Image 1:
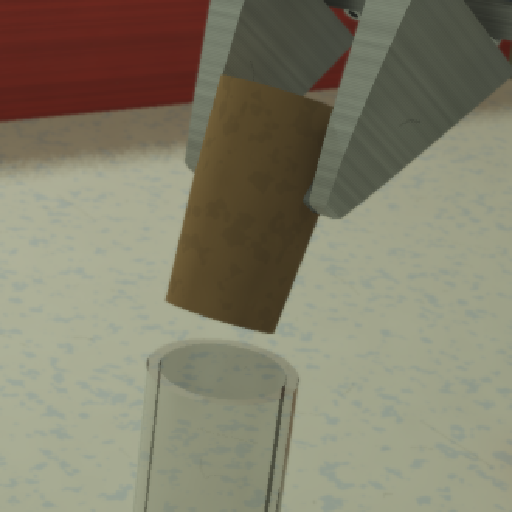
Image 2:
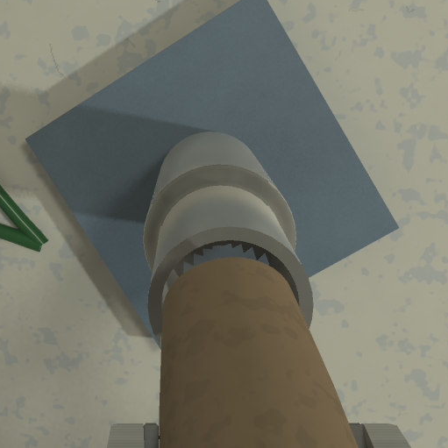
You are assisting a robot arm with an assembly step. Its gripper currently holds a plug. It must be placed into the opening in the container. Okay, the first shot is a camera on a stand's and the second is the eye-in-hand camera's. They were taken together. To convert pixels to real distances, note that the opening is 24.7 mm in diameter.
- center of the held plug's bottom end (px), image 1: x=219, y=316
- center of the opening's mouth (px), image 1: x=222, y=370
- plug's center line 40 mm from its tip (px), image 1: x=282, y=109
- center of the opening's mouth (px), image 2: x=229, y=306
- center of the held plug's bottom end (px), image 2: x=228, y=310
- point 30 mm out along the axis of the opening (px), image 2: x=241, y=378
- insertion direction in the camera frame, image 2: [0.09, -0.20, 0.98]
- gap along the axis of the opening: 12.6 mm
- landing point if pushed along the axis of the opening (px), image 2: x=224, y=286
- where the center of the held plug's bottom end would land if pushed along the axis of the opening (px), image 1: x=212, y=377
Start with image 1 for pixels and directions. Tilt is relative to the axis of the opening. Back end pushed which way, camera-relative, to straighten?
Toward the camera.
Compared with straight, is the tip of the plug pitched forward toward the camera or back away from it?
The tip is pitched forward toward the camera.
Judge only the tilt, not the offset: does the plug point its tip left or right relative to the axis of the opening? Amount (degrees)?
left, 10 degrees
